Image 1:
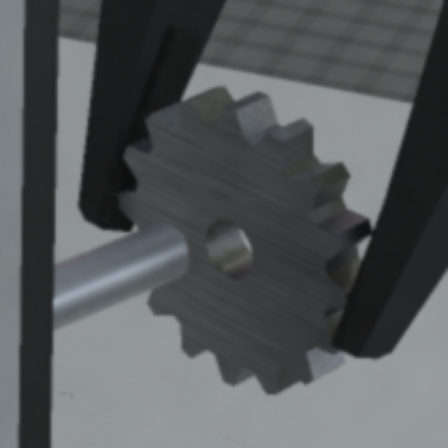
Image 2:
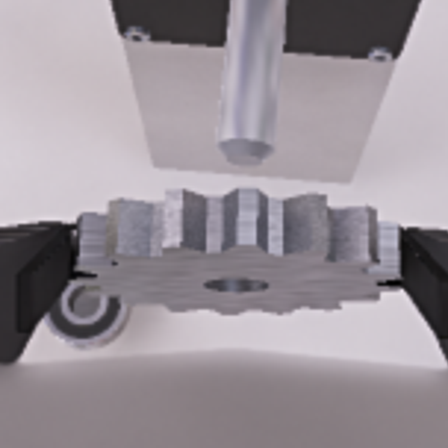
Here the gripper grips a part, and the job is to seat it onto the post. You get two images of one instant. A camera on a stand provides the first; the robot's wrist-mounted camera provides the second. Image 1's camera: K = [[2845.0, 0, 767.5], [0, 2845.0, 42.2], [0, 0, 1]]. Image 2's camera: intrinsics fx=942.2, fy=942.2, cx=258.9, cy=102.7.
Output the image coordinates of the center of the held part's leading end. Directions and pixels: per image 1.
(229, 249)
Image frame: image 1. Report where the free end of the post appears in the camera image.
(177, 246)
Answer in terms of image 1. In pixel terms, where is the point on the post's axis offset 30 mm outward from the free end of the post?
(309, 192)
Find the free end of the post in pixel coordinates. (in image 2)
(244, 160)
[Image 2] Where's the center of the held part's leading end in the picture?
(237, 236)
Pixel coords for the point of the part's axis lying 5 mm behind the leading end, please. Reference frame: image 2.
(237, 266)
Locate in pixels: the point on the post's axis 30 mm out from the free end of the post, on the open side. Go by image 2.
(227, 346)
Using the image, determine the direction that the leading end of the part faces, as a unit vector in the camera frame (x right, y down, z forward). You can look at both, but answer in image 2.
[0.01, -0.92, 0.39]
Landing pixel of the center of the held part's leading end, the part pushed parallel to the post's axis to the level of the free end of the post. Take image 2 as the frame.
(243, 169)
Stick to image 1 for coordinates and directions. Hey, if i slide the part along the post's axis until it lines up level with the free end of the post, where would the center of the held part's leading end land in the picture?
(177, 271)
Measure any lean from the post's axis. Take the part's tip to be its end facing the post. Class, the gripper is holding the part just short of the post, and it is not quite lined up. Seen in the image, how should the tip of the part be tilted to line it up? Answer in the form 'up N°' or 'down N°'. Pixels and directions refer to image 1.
up 2°
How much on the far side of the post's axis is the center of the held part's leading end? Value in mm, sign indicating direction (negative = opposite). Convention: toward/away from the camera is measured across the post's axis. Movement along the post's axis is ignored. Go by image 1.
2.8
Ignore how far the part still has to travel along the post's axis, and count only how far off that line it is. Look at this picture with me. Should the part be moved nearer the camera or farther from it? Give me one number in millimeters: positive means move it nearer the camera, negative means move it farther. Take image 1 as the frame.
+2.8 mm
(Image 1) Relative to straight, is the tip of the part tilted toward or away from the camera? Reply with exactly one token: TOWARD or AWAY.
TOWARD
